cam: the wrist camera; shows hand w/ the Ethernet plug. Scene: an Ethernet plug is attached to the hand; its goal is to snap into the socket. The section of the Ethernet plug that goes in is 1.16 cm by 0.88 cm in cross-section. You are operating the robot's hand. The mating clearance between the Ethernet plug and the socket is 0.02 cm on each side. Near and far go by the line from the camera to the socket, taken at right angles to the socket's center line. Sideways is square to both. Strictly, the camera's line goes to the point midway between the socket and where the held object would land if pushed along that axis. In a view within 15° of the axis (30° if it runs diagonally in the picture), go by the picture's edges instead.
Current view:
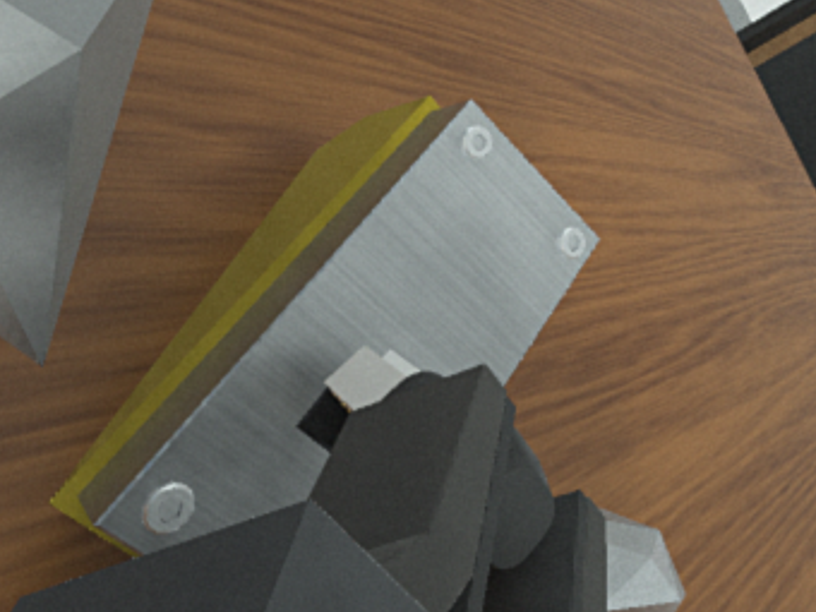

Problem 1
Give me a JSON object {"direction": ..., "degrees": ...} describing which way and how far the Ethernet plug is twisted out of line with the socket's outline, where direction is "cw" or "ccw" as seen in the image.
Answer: {"direction": "cw", "degrees": 7.6}
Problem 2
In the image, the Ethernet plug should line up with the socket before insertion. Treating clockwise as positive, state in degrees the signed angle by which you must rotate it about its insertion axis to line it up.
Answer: -7.6°
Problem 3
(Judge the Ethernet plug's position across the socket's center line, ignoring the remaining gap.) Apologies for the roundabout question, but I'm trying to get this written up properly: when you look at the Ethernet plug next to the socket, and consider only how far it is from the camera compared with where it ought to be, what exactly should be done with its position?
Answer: Move it farther from the camera
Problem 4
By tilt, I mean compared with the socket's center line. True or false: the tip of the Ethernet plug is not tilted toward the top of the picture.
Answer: False
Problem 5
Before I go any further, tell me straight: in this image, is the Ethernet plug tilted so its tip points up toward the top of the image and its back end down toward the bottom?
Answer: Yes
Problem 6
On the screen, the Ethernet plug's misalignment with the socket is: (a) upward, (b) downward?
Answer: (a) upward
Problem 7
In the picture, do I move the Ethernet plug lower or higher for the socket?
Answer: Move it lower in the picture.
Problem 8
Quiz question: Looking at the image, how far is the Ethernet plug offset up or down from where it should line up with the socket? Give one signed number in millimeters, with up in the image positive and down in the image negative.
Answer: +5 mm
